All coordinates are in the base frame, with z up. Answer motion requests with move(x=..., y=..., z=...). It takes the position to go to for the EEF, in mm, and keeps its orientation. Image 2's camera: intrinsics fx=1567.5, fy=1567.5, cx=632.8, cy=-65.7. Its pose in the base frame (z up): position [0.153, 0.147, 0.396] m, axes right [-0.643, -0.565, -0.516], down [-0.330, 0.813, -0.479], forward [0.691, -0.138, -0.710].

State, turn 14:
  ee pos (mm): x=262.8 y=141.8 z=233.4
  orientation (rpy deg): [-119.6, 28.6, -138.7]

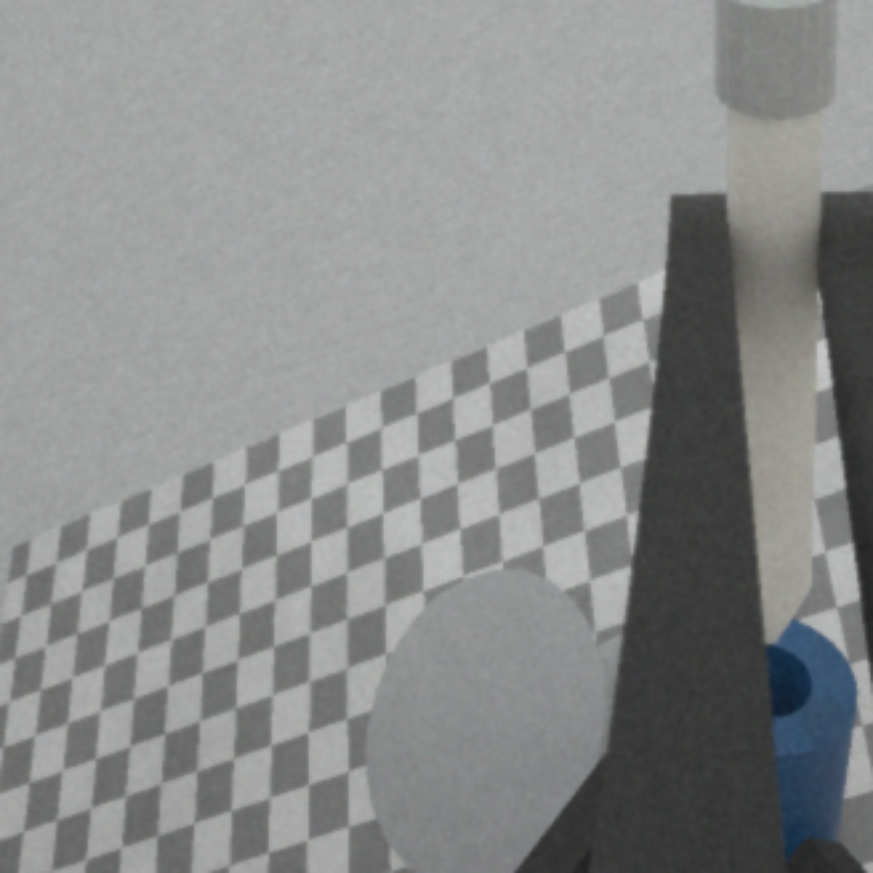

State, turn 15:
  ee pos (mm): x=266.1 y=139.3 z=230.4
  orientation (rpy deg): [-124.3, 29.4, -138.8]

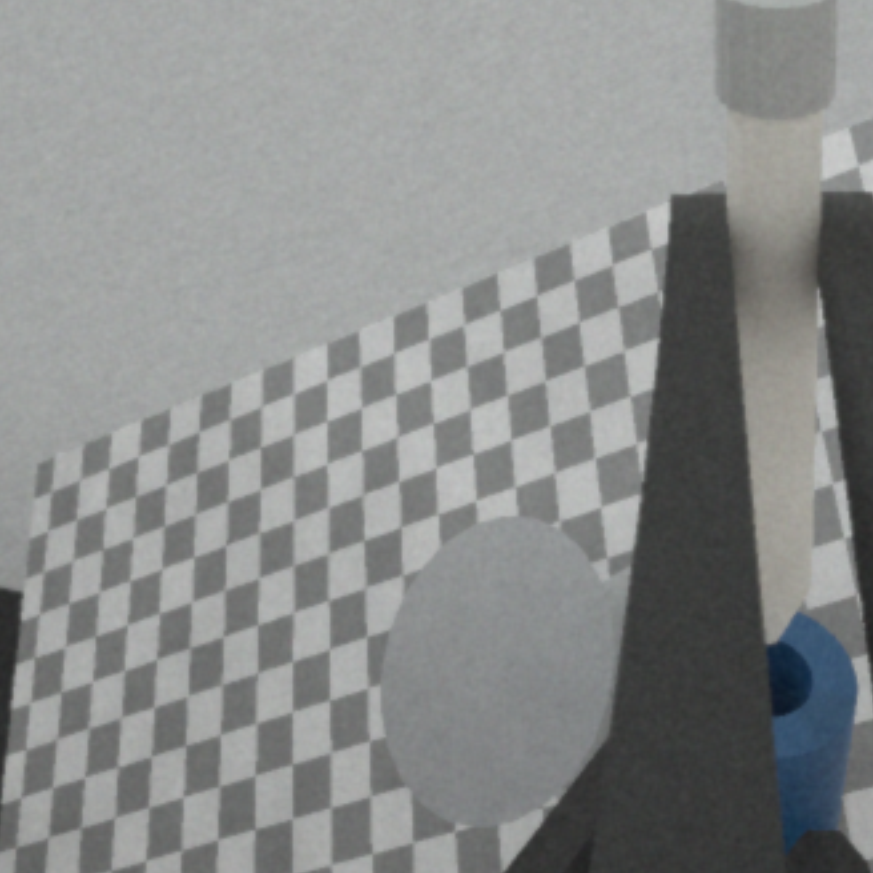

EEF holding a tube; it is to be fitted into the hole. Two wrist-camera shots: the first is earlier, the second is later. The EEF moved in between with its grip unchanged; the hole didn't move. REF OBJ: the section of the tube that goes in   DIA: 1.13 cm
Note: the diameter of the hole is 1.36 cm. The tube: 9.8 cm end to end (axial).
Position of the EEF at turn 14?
x=262.8 y=141.8 z=233.4
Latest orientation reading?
[-124.3, 29.4, -138.8]
